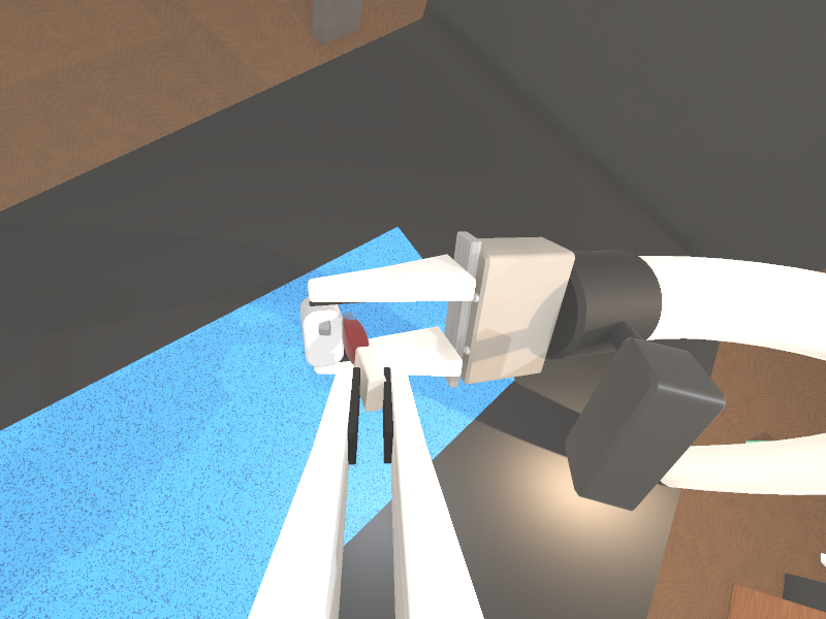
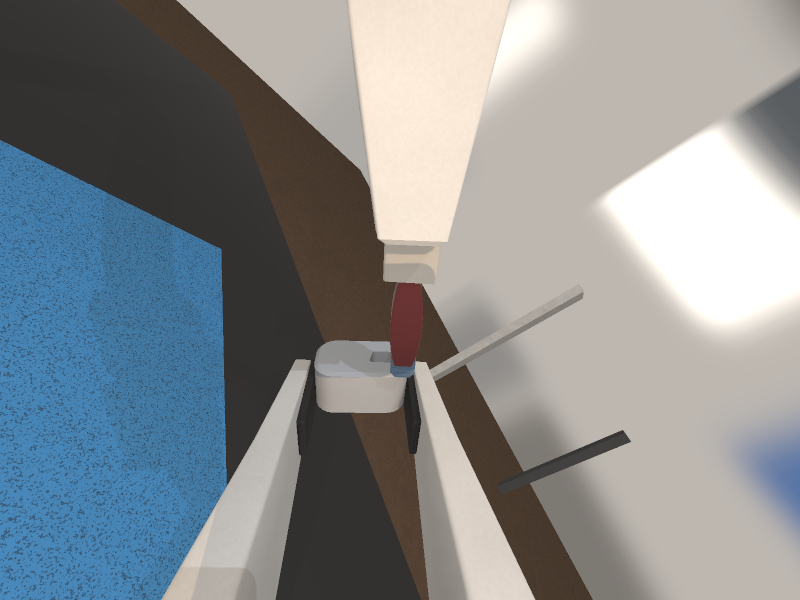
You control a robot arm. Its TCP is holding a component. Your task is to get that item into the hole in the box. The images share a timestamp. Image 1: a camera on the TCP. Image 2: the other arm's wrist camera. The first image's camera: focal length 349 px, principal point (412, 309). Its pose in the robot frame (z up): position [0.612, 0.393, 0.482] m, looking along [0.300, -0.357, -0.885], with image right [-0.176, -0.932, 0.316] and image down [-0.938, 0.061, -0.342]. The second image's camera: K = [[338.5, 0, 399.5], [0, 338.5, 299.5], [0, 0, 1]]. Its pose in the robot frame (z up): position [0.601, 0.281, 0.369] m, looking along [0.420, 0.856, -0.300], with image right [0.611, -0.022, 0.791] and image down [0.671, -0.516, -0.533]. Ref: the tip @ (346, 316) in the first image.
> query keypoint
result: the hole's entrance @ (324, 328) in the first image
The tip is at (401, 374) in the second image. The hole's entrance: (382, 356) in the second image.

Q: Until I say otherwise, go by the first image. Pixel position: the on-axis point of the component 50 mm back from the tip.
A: (371, 385)

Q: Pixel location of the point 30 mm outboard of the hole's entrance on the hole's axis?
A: (334, 365)

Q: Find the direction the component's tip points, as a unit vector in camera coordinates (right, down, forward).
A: [-0.34, -0.48, 0.81]

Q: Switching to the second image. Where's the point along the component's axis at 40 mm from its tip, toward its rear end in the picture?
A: (410, 262)

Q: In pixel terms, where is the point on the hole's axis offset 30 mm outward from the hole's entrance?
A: (387, 281)

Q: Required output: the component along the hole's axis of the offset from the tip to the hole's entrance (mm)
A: 1.5 mm

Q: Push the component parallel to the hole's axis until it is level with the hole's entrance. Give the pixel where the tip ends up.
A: (401, 377)

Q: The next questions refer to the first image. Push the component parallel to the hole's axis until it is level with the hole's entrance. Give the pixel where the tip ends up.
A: (345, 315)

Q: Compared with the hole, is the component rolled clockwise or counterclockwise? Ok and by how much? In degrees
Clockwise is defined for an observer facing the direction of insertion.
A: Clockwise, 5°

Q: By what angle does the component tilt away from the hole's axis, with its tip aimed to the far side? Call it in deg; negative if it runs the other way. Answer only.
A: -1

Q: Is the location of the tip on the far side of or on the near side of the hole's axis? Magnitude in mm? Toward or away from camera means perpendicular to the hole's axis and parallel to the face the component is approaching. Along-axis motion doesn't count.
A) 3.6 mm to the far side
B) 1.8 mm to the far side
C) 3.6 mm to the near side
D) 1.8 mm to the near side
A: C

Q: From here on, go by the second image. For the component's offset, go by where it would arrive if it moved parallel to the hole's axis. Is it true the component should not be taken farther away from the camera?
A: No

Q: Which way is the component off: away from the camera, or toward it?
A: toward
